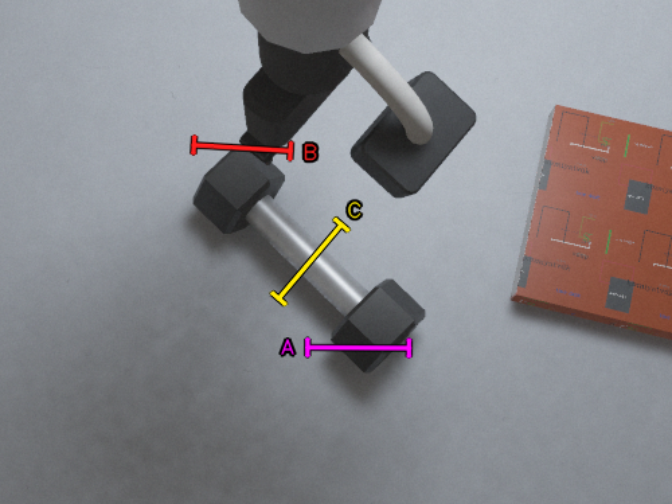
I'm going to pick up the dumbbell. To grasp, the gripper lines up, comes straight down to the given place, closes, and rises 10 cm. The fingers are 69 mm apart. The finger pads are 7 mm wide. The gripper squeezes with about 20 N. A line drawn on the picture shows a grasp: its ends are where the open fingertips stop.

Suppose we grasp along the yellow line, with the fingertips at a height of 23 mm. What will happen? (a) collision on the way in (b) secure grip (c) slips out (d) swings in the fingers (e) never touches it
b
